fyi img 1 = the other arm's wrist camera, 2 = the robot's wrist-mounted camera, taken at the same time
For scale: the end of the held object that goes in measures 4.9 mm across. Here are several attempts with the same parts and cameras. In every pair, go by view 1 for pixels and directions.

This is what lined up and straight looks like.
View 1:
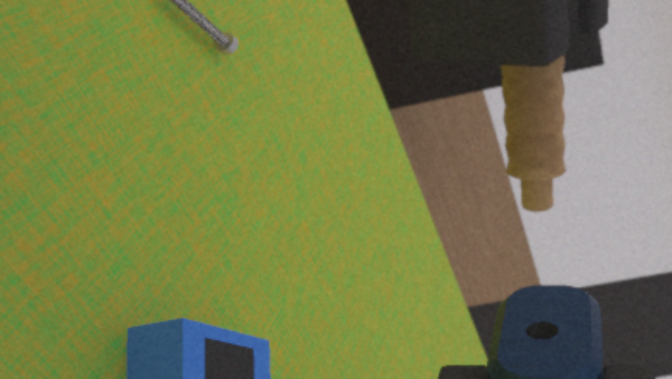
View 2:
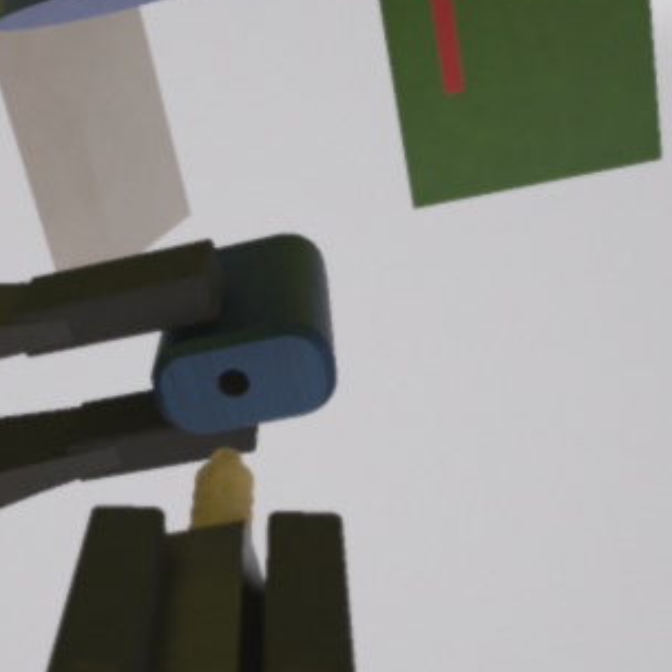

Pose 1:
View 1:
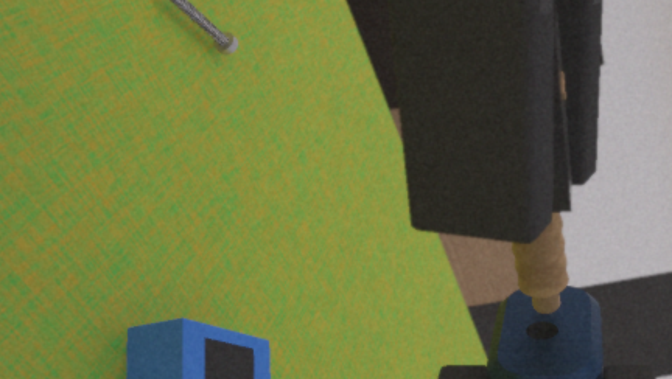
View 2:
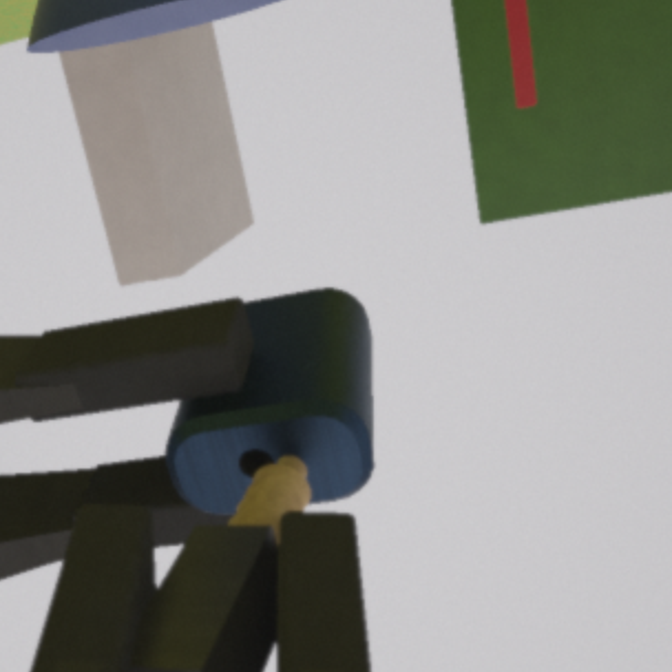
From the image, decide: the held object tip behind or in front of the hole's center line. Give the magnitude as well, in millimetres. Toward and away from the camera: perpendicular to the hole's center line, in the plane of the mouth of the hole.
Behind, 5 mm
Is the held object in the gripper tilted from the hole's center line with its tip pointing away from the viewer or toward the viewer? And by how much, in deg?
Away, 11 degrees
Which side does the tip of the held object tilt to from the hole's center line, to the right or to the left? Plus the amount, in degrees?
Right, 5 degrees
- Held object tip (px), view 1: [546, 304]
